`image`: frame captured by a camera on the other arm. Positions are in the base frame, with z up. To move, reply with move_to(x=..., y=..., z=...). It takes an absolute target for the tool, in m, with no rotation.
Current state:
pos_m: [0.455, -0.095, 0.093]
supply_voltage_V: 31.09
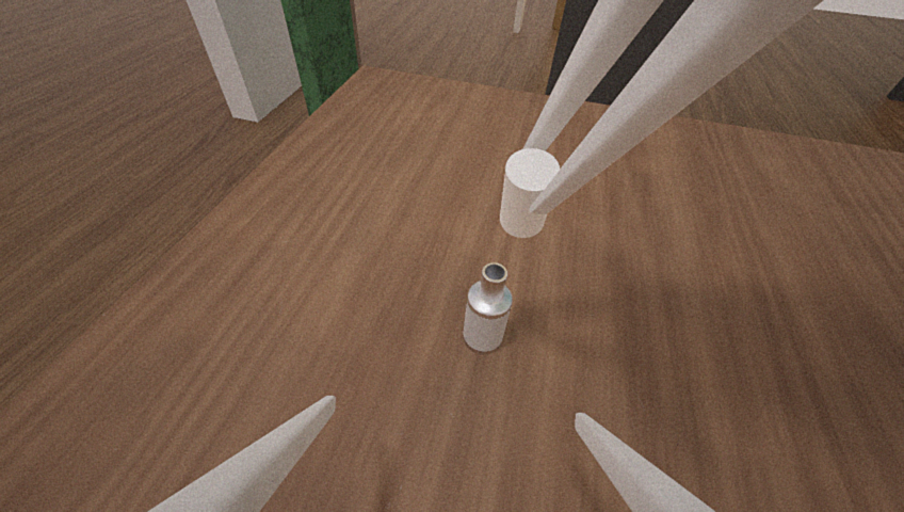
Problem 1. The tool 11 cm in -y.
move_to(x=0.455, y=-0.205, z=0.093)
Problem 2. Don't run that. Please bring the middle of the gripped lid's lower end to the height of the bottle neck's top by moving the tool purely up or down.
move_to(x=0.455, y=-0.095, z=0.063)
